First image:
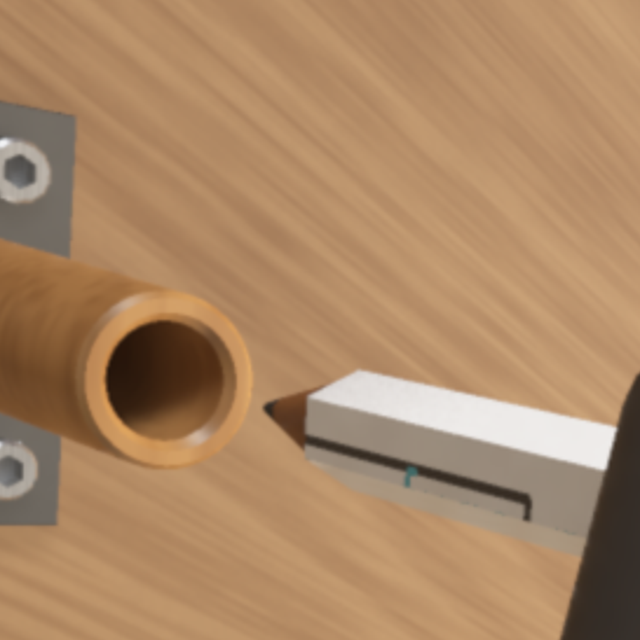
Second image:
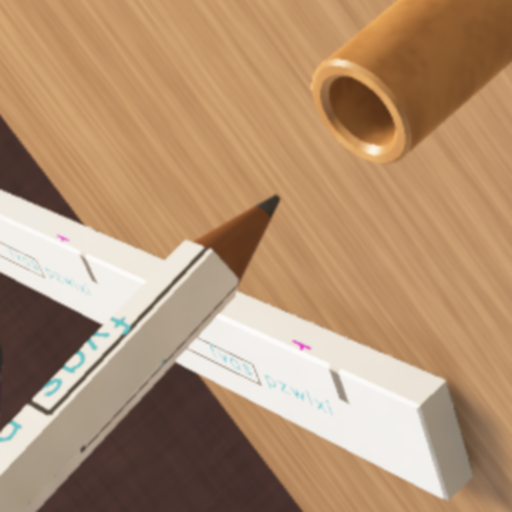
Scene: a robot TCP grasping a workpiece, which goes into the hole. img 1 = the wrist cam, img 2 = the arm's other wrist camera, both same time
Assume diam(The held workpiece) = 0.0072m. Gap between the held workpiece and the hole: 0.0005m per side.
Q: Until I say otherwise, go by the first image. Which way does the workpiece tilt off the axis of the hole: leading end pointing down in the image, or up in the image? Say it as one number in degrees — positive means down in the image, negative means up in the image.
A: 2

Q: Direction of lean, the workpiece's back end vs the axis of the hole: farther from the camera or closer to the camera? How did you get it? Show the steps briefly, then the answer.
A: If it were straight, the workpiece would be seen about 34° from end-on
It's seen about 29° from end-on
Its back end leans 34 - 29 = 5° closer to the camera, so its leading end points farther from the camera
Answer: closer

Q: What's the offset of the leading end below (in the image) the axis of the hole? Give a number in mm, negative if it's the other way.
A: -0.5

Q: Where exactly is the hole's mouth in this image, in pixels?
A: [170, 382]

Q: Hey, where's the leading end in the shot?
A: [268, 408]

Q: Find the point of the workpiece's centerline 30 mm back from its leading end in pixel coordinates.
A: [564, 484]

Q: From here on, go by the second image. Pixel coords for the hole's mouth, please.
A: [357, 114]

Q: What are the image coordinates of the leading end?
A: [277, 197]

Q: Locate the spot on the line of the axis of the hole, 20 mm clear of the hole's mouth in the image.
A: [213, 238]

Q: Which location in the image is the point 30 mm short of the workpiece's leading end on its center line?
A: [66, 420]

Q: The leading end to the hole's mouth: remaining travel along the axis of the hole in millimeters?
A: 12.0 mm

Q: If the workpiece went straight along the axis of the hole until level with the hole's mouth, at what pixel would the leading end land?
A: [362, 124]

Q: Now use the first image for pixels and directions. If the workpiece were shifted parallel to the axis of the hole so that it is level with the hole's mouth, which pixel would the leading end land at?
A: [159, 371]

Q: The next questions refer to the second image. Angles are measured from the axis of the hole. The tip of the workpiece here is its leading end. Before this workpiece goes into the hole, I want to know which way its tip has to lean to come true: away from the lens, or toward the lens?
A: Away from the lens

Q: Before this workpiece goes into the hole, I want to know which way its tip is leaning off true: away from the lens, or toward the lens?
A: Toward the lens
